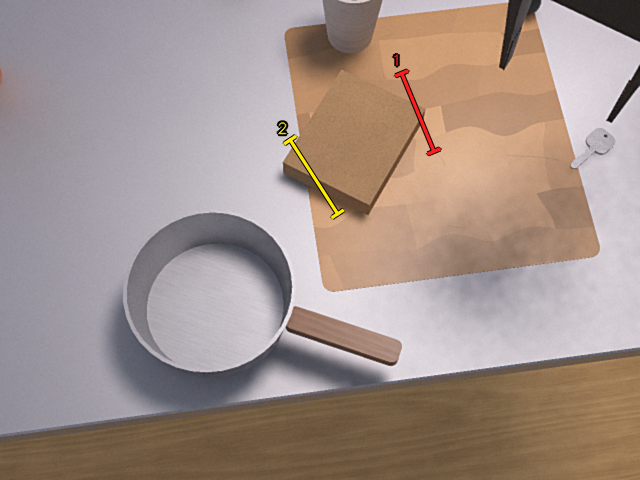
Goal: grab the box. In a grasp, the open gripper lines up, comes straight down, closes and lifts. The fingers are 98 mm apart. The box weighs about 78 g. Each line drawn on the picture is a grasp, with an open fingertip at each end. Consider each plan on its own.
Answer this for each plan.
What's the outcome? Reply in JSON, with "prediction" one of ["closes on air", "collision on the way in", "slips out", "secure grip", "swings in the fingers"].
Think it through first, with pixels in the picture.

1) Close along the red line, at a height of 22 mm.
Open fingertips: [401, 73] and [433, 151]
Way in: clear.
The fingers overlap it by 3 mm from their tips.
They meet a corner or a slope.
That's too steep for friction to hold.
Answer: {"prediction": "slips out"}

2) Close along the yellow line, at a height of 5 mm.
Open fingertips: [290, 139] and [337, 213]
Way in: clear.
The fingers overlap it by 20 mm from their tips.
They meet a corner or a slope.
That's too steep for friction to hold.
Answer: {"prediction": "slips out"}
